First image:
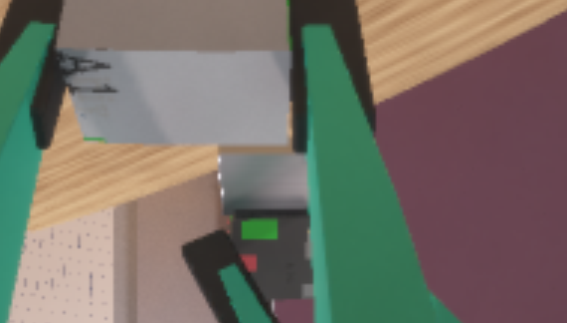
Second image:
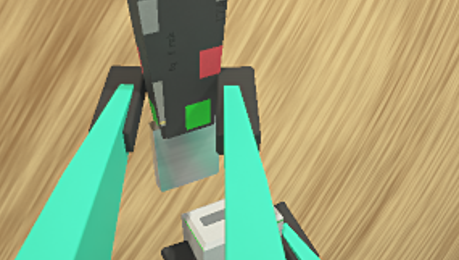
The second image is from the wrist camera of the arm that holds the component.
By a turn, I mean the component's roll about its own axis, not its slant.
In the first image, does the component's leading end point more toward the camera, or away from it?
Toward
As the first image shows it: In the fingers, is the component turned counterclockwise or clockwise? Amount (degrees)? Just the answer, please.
Clockwise, 27 degrees
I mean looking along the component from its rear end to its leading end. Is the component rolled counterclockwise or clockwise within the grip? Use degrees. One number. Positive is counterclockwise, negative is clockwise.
27
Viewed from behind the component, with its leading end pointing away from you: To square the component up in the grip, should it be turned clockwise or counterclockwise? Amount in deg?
Clockwise, 27 degrees
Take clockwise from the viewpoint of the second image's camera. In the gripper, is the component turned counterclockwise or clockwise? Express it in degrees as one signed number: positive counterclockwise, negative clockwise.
27
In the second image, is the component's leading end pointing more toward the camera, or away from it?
Away
